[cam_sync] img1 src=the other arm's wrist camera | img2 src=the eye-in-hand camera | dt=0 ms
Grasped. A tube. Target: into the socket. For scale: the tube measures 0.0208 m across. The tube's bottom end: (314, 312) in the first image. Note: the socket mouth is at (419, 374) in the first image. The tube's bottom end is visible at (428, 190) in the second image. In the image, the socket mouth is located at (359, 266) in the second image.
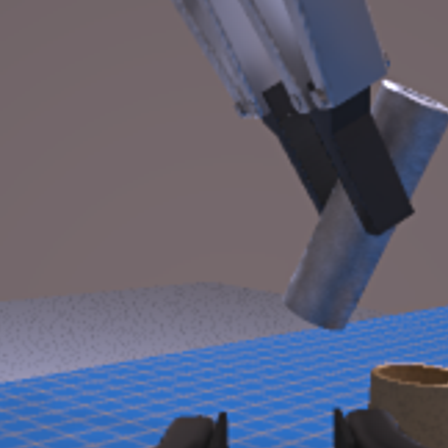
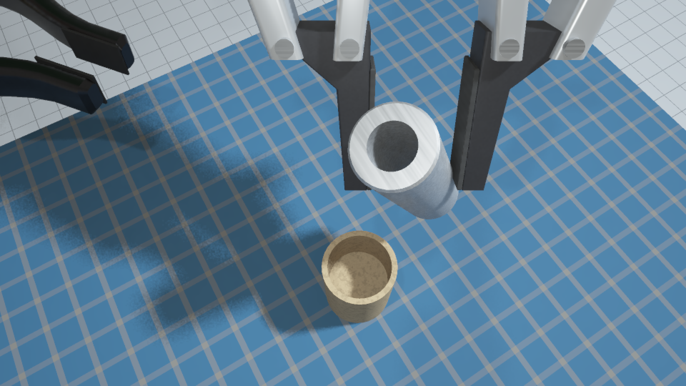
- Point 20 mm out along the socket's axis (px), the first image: (426, 304)
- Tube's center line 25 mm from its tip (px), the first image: (350, 238)
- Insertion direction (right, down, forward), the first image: [-0.04, 0.97, 0.25]
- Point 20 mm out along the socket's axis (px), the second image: (361, 248)
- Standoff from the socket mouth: 13.6 mm
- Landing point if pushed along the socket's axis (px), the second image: (423, 205)
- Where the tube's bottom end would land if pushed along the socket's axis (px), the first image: (311, 356)
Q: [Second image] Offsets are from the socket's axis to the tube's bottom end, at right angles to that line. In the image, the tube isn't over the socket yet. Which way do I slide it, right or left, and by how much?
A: Left, 17.2 mm
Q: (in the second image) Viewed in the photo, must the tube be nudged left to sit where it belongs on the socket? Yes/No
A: Yes
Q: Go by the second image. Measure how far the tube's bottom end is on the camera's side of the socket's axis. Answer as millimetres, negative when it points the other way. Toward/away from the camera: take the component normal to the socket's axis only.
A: -29.7
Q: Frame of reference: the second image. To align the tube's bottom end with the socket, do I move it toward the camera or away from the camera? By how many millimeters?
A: Toward, 29.7 mm
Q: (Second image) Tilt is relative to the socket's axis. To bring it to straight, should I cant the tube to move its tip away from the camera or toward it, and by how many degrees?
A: Tip toward the camera, 20°
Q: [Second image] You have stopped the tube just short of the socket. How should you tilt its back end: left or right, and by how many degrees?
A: Right, 12°
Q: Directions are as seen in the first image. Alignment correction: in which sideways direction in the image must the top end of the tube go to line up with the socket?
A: Left
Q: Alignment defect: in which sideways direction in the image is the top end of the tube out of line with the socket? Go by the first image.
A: Right
